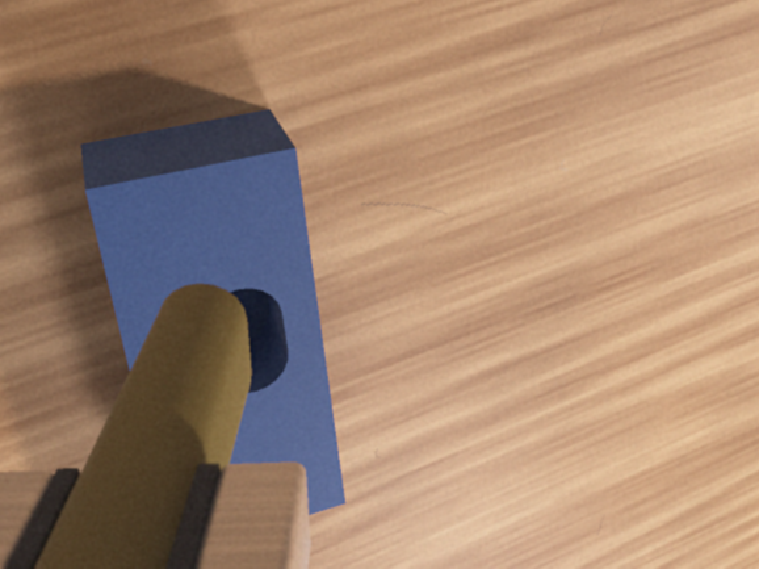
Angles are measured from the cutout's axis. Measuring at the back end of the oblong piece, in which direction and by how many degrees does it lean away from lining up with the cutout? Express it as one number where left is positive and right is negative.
+18°

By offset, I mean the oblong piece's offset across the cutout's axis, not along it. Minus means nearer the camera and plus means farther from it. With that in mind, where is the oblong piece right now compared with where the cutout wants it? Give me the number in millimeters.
-24.3 mm

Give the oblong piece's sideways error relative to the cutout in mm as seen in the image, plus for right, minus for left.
-5.7 mm

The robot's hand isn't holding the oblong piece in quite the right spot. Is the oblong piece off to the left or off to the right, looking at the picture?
It's off to the left.

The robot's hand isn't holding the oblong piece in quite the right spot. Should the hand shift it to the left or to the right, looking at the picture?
It should shift it to the right.

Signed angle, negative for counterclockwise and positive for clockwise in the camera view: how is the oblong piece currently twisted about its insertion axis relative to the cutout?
4°

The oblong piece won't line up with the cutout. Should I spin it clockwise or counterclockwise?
Spin it 4° counterclockwise.

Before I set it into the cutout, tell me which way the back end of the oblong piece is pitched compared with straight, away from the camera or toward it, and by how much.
Toward the camera by 5°

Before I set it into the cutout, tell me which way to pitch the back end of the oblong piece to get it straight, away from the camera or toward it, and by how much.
Away from the camera by 5°

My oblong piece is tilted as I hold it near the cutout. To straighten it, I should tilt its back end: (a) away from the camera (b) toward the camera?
a
